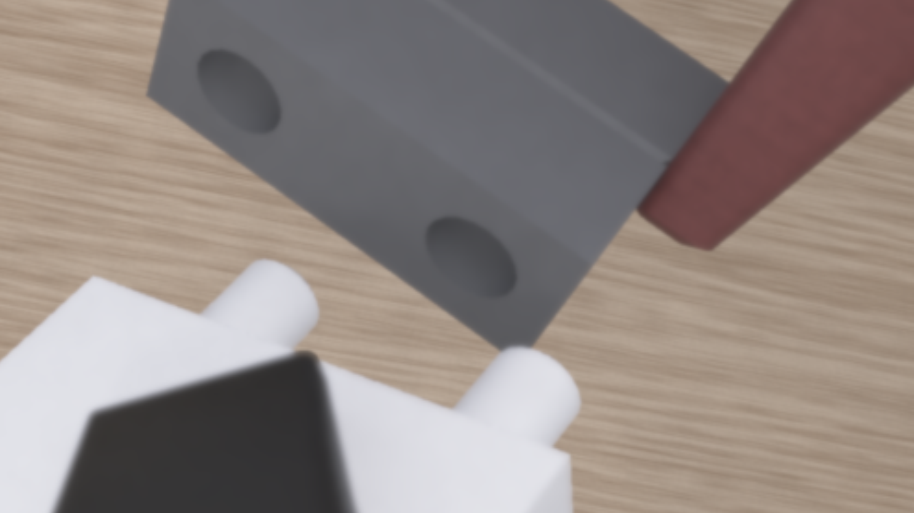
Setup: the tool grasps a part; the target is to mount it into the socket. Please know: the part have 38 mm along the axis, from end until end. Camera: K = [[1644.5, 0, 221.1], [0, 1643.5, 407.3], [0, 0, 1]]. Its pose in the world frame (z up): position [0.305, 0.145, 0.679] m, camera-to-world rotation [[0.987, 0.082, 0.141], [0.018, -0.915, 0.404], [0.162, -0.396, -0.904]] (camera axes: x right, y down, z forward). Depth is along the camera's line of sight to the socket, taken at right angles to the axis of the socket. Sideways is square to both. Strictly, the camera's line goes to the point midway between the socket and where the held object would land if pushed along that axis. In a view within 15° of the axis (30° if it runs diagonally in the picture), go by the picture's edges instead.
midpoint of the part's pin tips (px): (407, 334)
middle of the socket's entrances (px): (353, 174)
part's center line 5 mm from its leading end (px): (371, 374)
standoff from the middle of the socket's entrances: 9 mm
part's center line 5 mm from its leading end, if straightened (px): (372, 377)
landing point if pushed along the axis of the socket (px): (469, 256)
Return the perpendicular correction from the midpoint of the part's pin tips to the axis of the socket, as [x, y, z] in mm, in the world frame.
[-9.3, 6.6, -0.2]
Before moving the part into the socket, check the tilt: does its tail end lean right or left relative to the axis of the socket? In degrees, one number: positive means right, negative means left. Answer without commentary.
-3
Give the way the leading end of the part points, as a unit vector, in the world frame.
[0.61, 0.79, -0.10]
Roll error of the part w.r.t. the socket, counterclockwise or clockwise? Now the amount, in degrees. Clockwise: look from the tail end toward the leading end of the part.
counterclockwise, 28 degrees
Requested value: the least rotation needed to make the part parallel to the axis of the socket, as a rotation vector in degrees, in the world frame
[3, -2, 2]
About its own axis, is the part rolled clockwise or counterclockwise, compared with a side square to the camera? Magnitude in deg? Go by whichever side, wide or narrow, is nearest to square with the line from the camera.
counterclockwise, 35 degrees
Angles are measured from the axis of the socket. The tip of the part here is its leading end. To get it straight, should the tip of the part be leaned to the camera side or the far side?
Lean it 3° to the camera side.
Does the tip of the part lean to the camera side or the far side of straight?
It leans to the far side, by 3°.
